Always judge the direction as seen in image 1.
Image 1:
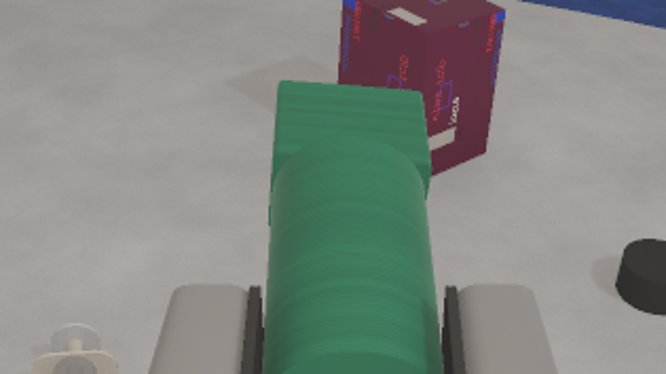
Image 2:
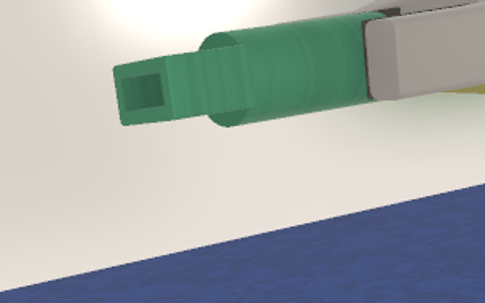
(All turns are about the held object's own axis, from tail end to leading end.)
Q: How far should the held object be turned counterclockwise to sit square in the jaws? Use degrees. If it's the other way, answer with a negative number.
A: 6
